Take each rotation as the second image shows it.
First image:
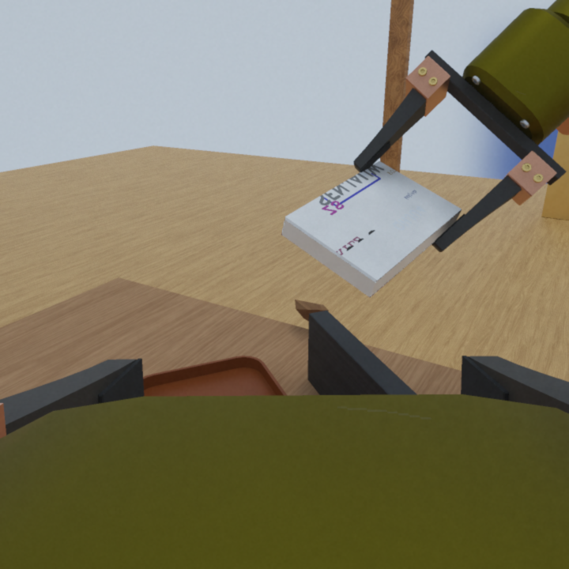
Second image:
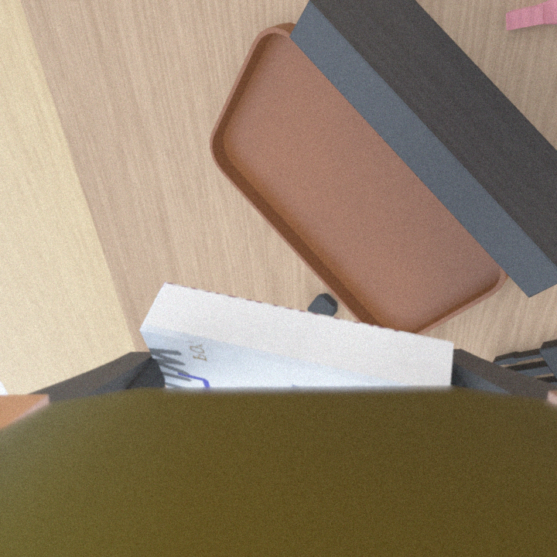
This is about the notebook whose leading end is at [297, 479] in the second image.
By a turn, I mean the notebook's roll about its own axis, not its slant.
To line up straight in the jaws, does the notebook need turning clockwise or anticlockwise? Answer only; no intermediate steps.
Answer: Anticlockwise
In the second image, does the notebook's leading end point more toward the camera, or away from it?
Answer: Away
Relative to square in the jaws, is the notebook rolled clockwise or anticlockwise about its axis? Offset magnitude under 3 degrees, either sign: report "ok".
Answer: Clockwise
